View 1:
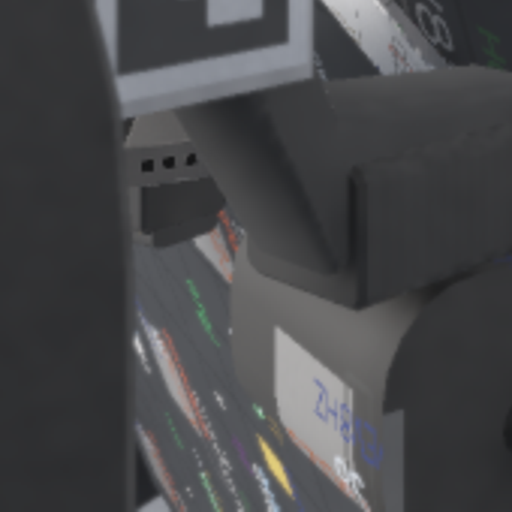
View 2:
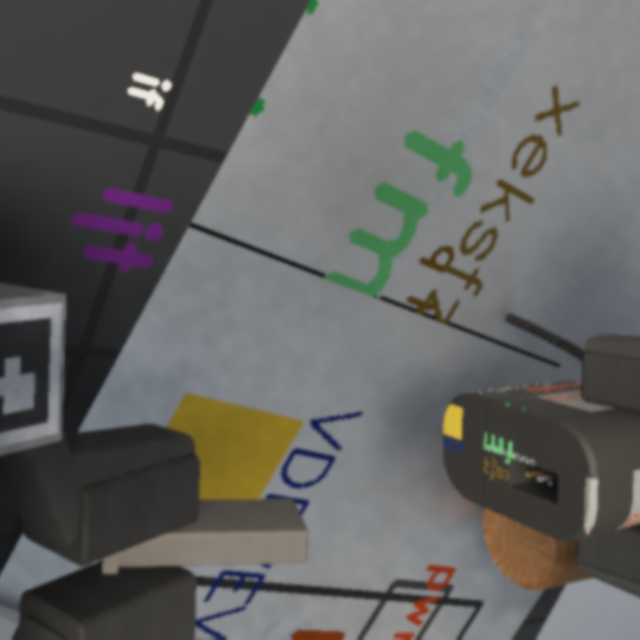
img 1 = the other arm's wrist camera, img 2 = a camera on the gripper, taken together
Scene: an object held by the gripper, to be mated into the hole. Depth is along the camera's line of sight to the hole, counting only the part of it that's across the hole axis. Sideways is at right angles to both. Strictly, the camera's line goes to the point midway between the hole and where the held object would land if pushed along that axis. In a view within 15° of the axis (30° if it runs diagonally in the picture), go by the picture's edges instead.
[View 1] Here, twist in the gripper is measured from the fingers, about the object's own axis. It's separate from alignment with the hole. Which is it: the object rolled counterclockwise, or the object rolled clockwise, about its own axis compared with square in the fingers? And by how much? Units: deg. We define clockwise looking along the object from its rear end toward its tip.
5° clockwise
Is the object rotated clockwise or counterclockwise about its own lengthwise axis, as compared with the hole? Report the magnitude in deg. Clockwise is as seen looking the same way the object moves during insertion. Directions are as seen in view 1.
5° clockwise
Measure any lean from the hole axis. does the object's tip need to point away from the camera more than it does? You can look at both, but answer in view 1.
yes
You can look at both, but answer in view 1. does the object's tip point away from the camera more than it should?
no
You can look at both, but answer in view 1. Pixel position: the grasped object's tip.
[169, 162]
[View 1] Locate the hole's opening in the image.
[358, 298]
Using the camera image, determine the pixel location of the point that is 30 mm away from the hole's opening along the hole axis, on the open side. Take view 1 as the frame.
[239, 213]
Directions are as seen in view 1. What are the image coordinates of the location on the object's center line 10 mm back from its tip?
[175, 140]
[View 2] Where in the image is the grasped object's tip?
[300, 529]
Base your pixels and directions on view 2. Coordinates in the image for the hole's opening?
[532, 480]
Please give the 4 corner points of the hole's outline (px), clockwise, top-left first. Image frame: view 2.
[509, 456], [558, 474], [557, 505], [508, 485]
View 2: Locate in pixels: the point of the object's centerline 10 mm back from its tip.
[234, 530]
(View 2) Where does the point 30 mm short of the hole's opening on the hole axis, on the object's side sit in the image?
[408, 507]
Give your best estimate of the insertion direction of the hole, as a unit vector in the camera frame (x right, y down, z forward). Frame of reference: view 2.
[0.86, 0.03, 0.50]
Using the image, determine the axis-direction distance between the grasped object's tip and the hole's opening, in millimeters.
52.0
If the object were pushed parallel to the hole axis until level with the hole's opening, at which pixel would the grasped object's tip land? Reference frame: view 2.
[535, 478]
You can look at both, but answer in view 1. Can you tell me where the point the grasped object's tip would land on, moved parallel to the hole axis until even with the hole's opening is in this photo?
[353, 295]
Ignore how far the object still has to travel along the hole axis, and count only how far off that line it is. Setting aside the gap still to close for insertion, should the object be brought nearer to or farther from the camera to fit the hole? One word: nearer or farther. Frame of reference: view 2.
farther
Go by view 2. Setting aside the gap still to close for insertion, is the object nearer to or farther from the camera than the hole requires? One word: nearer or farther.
nearer
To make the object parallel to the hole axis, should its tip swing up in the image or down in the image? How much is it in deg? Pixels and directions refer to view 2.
10° up
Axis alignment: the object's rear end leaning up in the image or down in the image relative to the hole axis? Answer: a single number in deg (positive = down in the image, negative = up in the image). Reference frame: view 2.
-10
